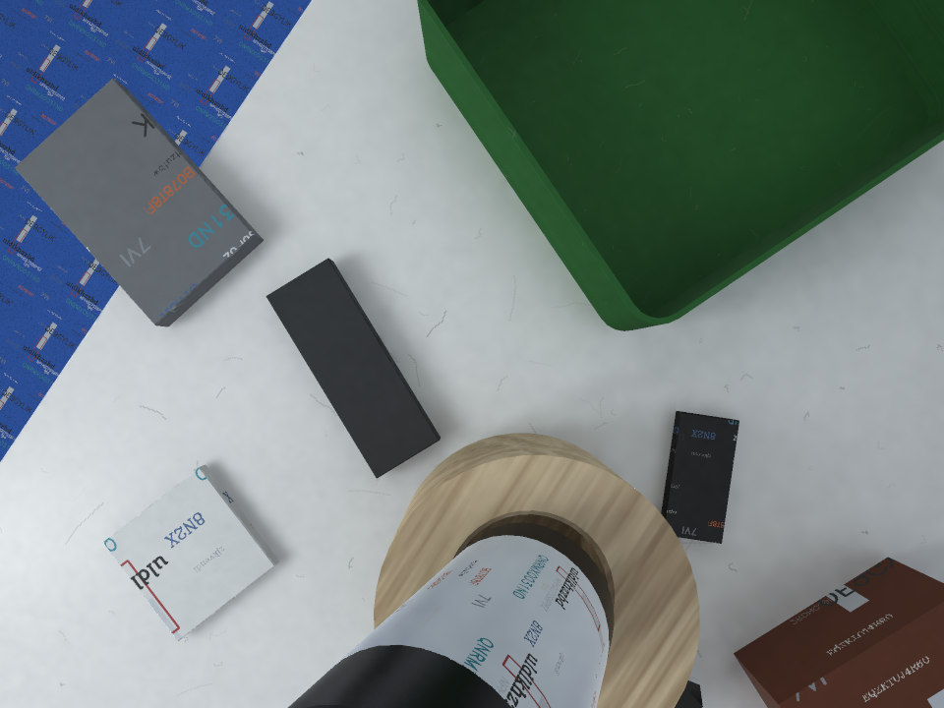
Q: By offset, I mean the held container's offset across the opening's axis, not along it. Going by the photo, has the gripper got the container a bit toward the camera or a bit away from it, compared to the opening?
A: A bit toward the camera, 1 mm.

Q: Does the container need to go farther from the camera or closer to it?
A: Farther from the camera, by 1 mm.

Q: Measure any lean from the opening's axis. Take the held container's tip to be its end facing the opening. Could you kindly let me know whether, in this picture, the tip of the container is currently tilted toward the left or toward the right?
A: The tip is tilted toward the right.

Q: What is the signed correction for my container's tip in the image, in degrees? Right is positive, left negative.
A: -19.6°
